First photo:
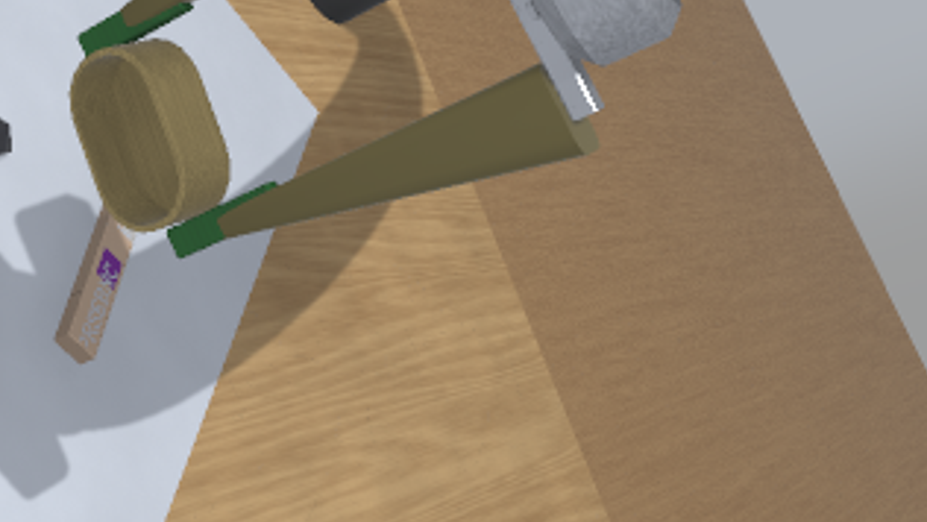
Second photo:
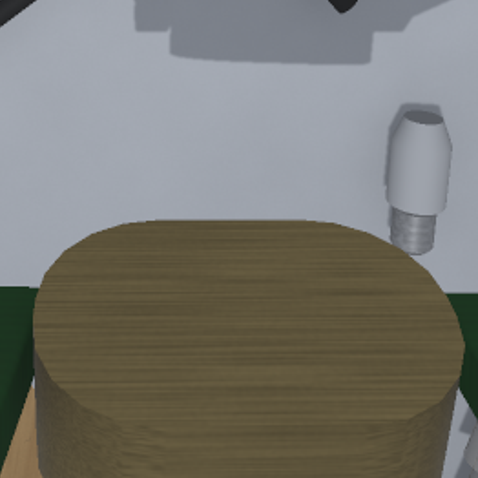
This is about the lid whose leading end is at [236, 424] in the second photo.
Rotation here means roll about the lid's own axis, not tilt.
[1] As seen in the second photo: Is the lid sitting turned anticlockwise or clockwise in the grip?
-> anticlockwise
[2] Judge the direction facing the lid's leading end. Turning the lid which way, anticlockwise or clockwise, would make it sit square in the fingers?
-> anticlockwise
